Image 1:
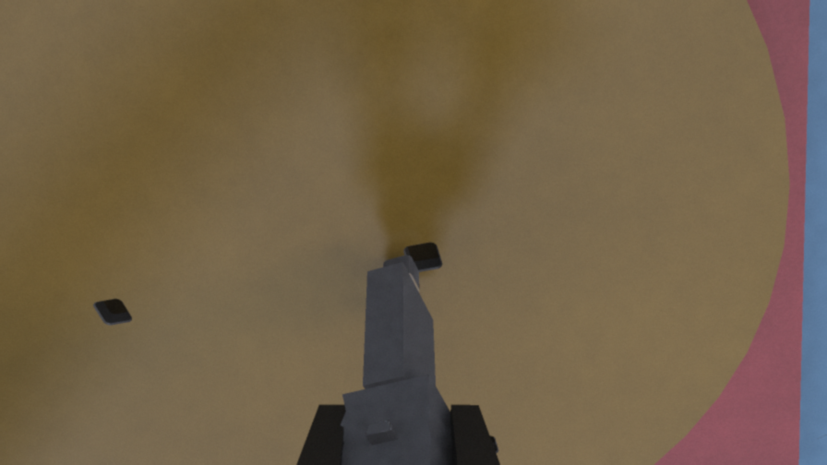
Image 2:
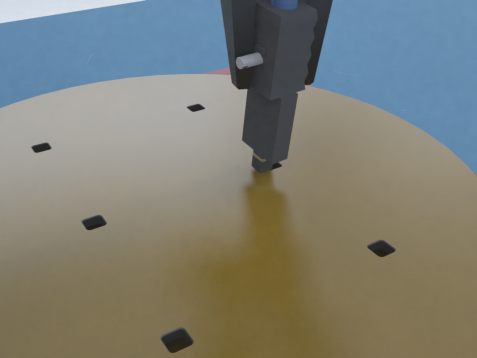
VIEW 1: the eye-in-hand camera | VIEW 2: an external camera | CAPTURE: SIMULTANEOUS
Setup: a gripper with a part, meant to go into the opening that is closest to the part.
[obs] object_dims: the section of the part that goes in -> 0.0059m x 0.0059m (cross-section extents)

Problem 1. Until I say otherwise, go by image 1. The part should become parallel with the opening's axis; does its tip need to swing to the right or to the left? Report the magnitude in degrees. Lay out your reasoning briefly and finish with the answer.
Tip at [401, 267]
30 mm back along its center line: [401, 392]
If it were straight, that would be at [390, 378]
The difference has a component of 11.6 px to the right
At about 5.91 px/mm, that's 11.6 / 5.91 = 2.0 mm
Its tail end leans asin(2.0 / 30) = 4° that way, so its tip points to the left
Final answer: 4° right
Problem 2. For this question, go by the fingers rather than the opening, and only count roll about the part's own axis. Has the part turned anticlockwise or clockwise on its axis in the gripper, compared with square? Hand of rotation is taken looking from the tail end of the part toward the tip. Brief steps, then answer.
Across its tip, its midline runs from [387, 270] to [415, 263]
Square in the fingers, that would run from [386, 267] to [416, 267]
So it's rolled about 21° anticlockwise
Final answer: anticlockwise
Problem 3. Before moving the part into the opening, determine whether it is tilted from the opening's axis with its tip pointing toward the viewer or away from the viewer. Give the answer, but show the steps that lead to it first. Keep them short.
If it were straight, the part would be seen about 39° from end-on
It's seen about 45° from end-on
Its tail end leans 45 - 39 = 6° away from the viewer, so its tip points toward the viewer
Final answer: toward
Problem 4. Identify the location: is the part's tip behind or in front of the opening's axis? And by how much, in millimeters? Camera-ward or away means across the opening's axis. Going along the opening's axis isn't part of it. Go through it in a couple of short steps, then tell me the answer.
Image 1: tip at [401, 267], opening at [423, 257]
Image 2: tip at [261, 167], opening at [270, 164]
Let g be the gap along the axis, d the offset away from image 1's camera, and s the offset to the right in image 1
s ≈ -4.2 mm
In image 1 it looks 2.1 mm out along the axis: 0.62 g + 0.79 d + 0.02 s = 2.1
In image 2 it looks -1.1 mm out along the axis: 0.86 g - 0.48 d + 0.15 s = -1.1
Solving: g = 0.7 mm, d = 2.2 mm
Final answer: 2.2 mm behind
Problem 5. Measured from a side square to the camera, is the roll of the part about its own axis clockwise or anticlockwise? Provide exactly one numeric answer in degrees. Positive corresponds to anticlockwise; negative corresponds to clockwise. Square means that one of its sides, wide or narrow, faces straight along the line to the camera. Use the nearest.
20
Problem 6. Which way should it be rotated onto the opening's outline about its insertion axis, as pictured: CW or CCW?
CW
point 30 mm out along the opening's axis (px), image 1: [416, 368]
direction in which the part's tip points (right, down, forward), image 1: [-0.01, -0.68, 0.73]
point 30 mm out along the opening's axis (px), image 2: [273, 88]
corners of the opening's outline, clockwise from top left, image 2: [259, 163], [273, 158], [282, 165], [268, 170]
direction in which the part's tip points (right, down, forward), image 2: [-0.09, 0.79, 0.60]
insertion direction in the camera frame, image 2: [0.00, 0.85, 0.53]
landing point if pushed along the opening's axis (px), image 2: [261, 168]
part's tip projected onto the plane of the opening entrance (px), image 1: [401, 264]
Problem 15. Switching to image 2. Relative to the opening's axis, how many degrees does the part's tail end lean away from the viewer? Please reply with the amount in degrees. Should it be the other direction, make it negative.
-5
